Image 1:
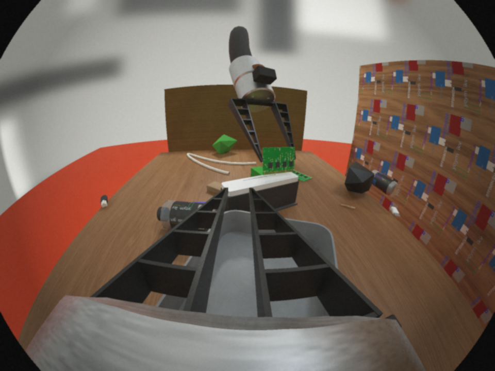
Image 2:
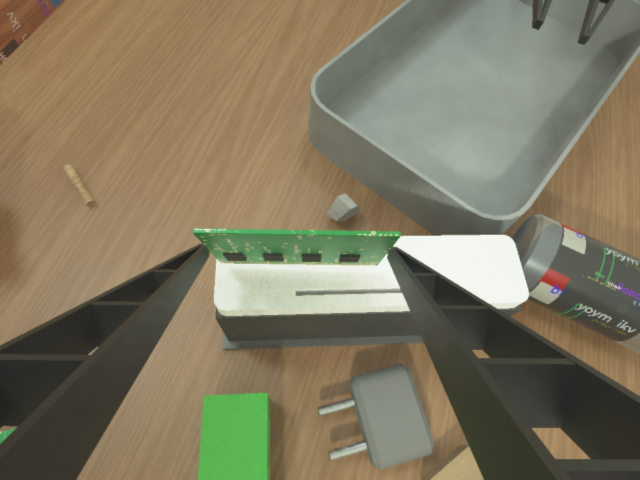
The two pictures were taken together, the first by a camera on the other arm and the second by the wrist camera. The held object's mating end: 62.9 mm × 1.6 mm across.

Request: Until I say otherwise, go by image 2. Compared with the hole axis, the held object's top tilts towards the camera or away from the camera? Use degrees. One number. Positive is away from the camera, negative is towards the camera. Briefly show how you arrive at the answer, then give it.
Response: If it were straight, the held object would be seen about 23° from end-on
It's seen about 12° from end-on
Its top leans 23 - 12 = 11° towards the camera, so its leading end points away from the camera
So: -11

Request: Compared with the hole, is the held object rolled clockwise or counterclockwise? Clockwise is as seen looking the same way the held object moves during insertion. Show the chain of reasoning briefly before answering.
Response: Across its leading end, its midline runs from (224, 261) to (374, 263)
Matched to the hole, that would run from (224, 265) to (374, 260)
So it's rolled about 3° clockwise
So: Clockwise

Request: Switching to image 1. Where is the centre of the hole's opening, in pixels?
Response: (260, 177)

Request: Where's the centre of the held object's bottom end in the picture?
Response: (279, 173)

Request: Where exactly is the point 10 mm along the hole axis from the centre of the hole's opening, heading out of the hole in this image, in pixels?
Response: (260, 171)

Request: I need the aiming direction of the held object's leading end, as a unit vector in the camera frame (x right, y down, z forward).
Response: [0.02, 0.96, 0.27]

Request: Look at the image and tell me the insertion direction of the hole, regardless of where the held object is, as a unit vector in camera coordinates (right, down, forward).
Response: [-0.03, 0.89, 0.45]

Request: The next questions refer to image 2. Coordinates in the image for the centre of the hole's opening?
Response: (373, 290)

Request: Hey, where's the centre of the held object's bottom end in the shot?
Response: (299, 262)

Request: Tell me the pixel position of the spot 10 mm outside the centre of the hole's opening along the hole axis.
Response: (377, 282)

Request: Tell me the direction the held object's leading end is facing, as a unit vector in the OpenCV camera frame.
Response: [-0.03, 0.27, 0.96]

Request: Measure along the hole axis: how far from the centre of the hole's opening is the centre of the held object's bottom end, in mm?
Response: 6.4 mm

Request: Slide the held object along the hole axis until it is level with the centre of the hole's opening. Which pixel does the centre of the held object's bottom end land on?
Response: (299, 268)

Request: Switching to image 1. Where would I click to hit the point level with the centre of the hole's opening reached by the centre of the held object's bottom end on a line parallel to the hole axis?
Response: (278, 176)

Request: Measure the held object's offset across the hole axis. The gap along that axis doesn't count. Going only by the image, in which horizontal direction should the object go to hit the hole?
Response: Leftward

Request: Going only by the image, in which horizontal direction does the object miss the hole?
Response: Rightward
